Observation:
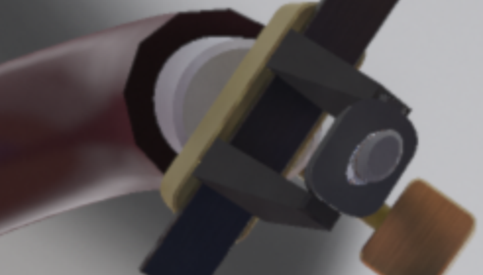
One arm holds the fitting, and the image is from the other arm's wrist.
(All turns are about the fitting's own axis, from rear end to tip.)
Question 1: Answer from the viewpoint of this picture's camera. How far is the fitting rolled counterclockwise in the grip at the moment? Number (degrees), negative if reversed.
1.3
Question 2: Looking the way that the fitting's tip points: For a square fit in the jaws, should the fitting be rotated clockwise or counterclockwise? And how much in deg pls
Counterclockwise, 1.3 deg
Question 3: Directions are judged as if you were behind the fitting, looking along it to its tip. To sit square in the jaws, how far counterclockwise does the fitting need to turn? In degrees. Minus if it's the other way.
1.3
